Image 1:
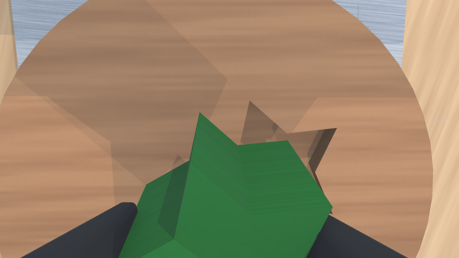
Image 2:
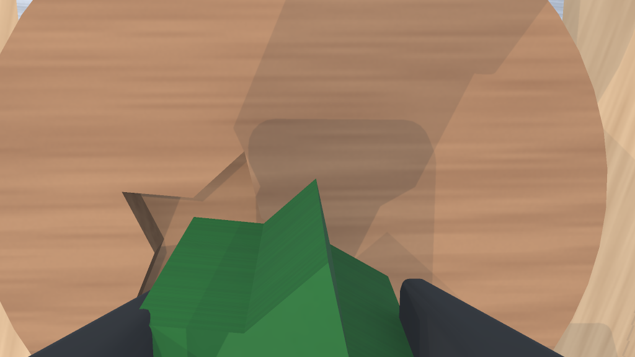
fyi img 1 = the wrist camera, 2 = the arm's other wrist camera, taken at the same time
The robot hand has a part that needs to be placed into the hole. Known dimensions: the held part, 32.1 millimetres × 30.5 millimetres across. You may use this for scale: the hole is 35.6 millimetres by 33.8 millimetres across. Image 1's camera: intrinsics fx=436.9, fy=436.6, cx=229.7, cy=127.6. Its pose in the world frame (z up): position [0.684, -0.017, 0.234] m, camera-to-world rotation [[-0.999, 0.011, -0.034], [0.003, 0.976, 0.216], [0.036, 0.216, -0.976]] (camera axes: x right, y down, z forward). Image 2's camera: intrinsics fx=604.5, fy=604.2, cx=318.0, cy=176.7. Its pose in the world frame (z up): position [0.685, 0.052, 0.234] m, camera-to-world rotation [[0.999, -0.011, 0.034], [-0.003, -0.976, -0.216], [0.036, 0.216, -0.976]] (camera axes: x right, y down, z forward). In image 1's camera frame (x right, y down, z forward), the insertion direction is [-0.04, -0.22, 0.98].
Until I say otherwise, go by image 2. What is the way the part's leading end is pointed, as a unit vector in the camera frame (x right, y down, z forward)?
[-0.04, -0.22, 0.98]
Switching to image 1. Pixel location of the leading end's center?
(223, 184)
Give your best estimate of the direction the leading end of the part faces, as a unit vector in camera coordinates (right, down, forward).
[-0.04, -0.22, 0.98]
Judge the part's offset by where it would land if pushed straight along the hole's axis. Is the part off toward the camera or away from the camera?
toward the camera
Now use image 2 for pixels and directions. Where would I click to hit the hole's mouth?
(214, 252)
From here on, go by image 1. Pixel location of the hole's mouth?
(272, 172)
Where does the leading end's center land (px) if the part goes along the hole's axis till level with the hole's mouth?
(223, 170)
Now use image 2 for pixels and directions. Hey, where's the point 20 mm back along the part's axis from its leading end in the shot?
(278, 336)
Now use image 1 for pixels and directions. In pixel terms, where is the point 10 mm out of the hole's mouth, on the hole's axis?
(278, 187)
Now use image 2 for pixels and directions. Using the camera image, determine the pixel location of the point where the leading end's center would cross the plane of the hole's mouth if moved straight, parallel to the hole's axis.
(283, 255)
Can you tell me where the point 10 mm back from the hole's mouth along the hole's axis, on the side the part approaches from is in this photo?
(205, 273)
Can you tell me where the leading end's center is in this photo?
(282, 276)
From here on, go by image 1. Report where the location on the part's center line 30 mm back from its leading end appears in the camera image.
(228, 251)
